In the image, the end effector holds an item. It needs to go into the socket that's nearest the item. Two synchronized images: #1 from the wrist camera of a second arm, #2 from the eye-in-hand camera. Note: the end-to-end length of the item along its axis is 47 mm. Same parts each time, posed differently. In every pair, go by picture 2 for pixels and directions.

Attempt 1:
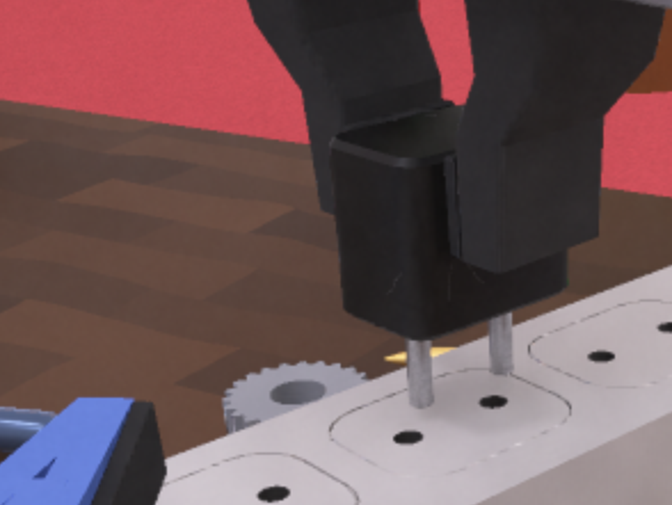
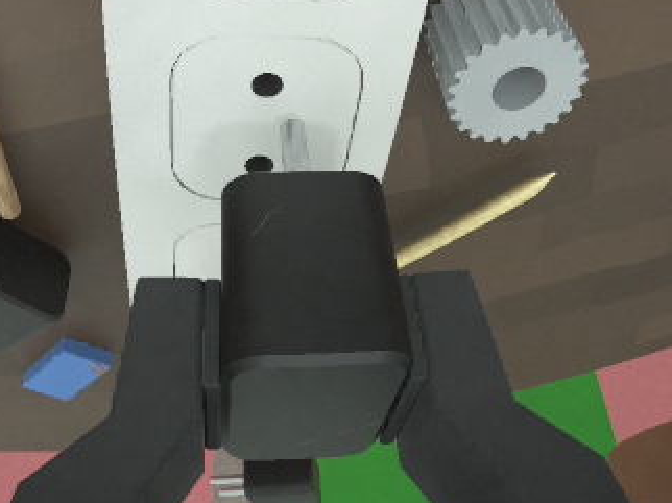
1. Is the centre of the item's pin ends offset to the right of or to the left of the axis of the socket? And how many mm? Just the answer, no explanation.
Right, 4 mm
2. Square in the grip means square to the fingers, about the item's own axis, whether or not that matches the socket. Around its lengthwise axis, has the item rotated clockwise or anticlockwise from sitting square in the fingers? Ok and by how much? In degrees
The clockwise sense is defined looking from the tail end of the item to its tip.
0.0°
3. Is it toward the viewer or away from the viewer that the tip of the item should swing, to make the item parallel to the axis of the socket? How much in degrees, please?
Away, 1.5°
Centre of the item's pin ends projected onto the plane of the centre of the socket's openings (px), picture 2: (288, 155)

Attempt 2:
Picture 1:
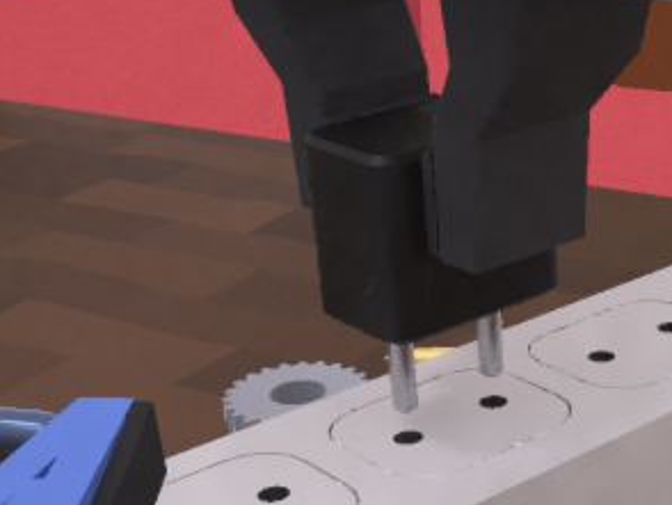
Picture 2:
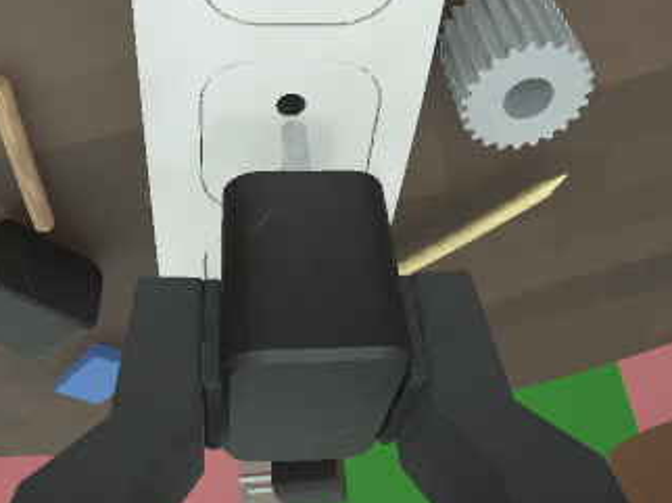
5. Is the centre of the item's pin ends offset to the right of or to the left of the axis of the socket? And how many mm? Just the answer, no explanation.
0 mm
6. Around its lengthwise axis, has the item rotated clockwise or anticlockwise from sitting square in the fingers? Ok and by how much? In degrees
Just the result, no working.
0.0°
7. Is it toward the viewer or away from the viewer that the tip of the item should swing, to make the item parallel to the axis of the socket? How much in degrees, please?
0.0°
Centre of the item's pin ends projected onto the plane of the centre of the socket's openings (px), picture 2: (287, 143)

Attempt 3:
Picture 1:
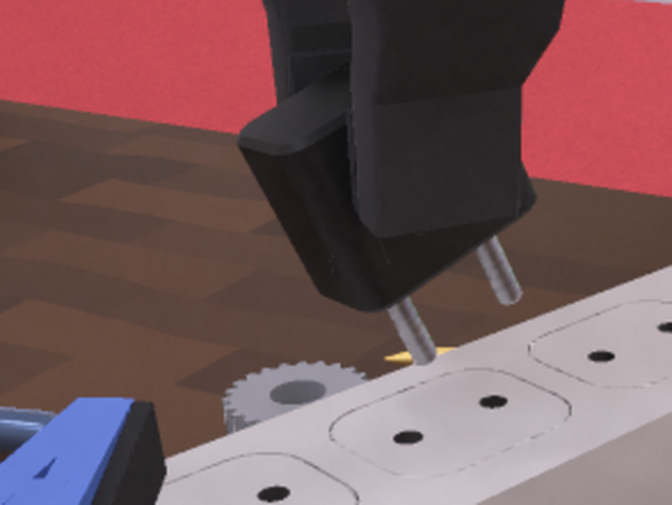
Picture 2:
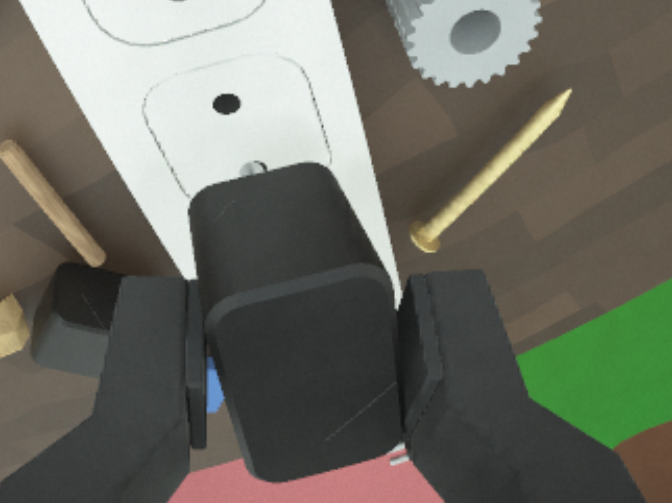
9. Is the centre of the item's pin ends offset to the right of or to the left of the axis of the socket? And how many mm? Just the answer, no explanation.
Right, 2 mm
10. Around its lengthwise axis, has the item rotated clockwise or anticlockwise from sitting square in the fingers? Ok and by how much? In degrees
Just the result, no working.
Anticlockwise, 11.9°
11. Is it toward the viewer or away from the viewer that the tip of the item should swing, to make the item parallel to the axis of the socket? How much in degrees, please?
Toward, 20.1°
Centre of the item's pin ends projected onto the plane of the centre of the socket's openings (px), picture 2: (253, 157)
